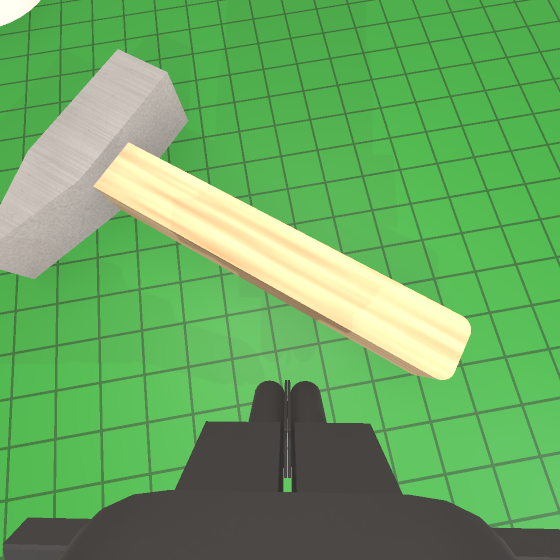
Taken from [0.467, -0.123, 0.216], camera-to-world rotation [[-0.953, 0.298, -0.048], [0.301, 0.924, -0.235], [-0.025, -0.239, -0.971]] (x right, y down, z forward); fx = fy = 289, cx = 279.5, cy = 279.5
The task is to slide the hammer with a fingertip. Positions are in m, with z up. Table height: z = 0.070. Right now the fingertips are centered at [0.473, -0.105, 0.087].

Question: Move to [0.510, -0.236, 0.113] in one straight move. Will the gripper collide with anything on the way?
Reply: No.

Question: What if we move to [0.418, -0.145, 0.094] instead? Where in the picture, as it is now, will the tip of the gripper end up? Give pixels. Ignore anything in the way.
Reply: [379, 267]

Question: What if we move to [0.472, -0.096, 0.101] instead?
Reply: [298, 429]

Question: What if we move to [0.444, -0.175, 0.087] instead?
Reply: [300, 230]

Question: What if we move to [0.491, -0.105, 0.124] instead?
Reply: [226, 439]
